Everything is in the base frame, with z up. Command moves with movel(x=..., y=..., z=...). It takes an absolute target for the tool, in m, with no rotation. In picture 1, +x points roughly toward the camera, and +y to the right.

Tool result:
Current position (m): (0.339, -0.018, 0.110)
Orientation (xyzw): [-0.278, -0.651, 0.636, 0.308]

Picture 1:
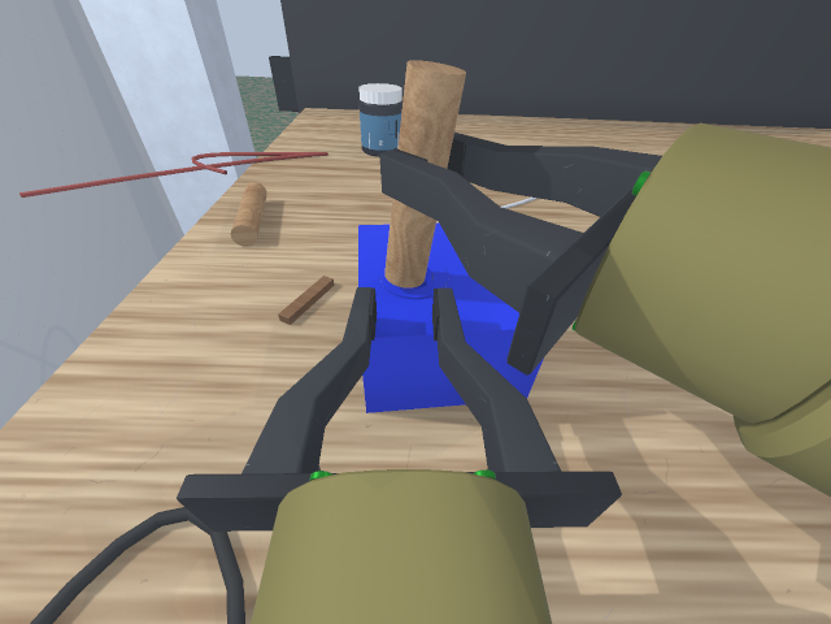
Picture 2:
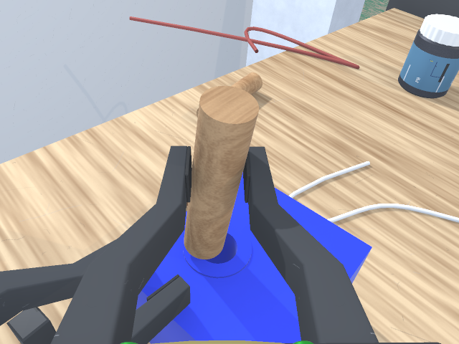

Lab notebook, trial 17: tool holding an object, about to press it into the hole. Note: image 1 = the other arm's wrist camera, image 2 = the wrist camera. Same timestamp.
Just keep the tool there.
movel(x=0.339, y=-0.018, z=0.110)

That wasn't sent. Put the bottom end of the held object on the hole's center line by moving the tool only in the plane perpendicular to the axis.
movel(x=0.335, y=-0.013, z=0.110)

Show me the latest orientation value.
[-0.278, -0.651, 0.636, 0.308]
